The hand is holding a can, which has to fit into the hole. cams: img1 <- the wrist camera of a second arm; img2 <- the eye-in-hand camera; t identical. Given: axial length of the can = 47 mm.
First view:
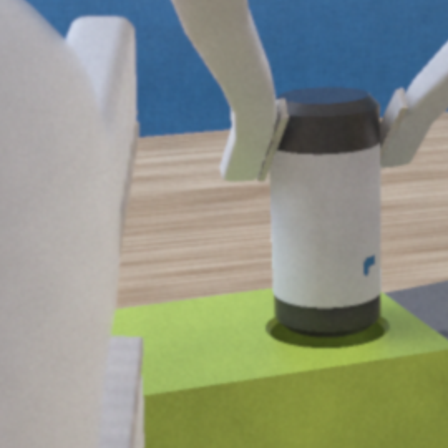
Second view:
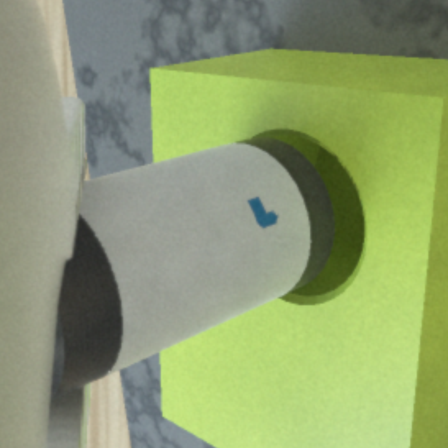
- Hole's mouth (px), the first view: (327,326)
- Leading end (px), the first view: (327,322)
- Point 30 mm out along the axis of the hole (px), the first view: (324,181)
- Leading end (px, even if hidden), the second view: (277,211)
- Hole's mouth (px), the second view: (288,219)
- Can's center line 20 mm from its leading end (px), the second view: (173,248)
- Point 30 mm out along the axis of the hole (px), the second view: (122,280)
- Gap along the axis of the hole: 0.2 mm
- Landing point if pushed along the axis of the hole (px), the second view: (278,211)
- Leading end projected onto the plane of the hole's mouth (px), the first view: (327,323)
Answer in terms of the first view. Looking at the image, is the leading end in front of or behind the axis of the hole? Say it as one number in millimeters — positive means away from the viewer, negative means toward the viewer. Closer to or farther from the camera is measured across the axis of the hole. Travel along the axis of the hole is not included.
1.9
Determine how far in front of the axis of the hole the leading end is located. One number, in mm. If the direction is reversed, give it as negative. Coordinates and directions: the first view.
-1.9
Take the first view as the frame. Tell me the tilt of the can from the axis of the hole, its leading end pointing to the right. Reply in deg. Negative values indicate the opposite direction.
0
